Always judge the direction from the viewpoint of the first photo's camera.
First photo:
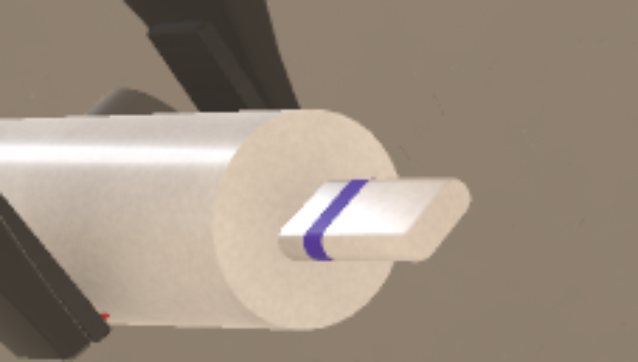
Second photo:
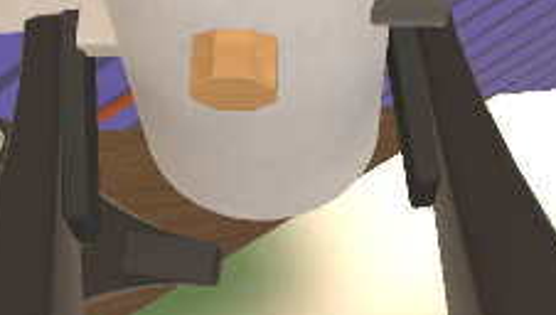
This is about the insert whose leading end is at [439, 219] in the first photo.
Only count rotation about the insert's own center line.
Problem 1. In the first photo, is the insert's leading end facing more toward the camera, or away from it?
Toward

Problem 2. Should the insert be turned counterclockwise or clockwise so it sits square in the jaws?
Clockwise

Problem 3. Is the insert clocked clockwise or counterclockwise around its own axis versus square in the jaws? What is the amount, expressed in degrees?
8° counterclockwise
